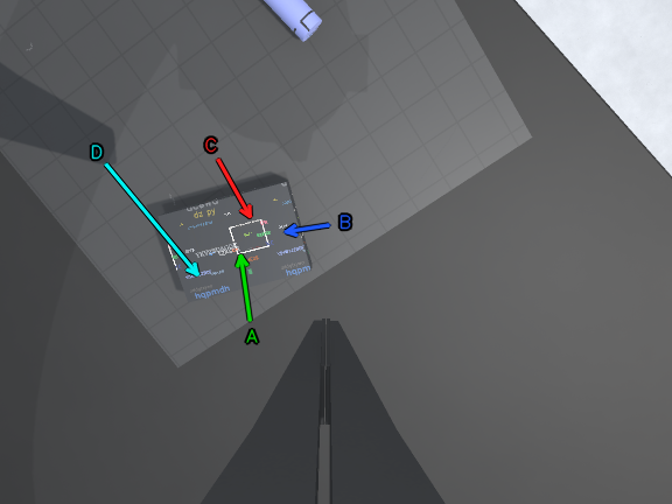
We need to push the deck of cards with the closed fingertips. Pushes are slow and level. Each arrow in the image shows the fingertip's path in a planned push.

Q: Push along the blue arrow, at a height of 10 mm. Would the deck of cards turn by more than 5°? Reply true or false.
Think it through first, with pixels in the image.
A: The push goes from (328, 225) to (286, 231).
In the image, it goes mostly left.
The center of mass is at (238, 241).
The push's line passes through the center of mass.
Pushing left, through the center of mass, slides it with almost no turn.
Answer: false
